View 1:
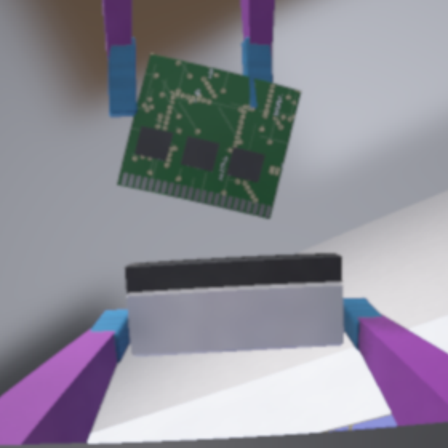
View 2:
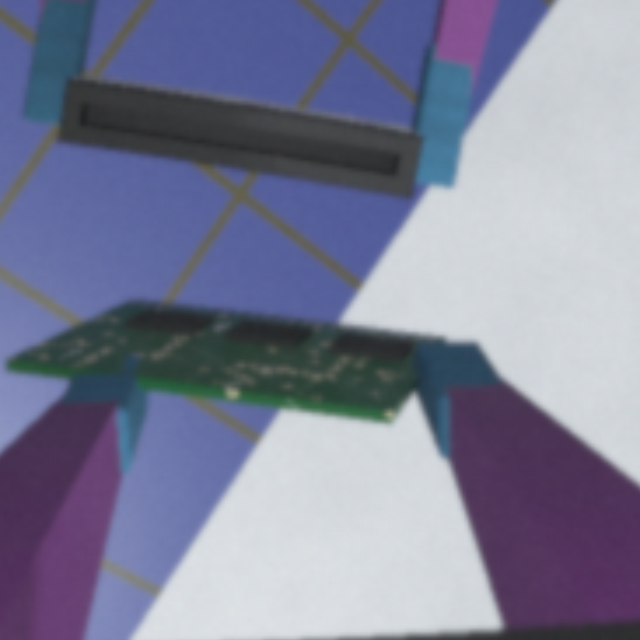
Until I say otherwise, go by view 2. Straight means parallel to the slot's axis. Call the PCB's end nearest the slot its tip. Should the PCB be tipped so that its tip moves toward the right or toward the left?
Its tip should move toward the left.
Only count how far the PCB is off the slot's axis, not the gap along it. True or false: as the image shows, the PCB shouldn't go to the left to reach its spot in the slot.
False
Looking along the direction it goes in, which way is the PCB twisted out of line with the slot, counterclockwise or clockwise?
It's twisted 6° counterclockwise out of line.
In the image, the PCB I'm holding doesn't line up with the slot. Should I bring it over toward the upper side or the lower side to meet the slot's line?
upper
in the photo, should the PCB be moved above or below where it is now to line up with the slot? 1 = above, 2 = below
1
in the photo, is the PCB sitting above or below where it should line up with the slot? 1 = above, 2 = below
2
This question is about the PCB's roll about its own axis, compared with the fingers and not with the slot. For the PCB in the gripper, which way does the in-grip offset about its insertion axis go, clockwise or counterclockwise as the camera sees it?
clockwise
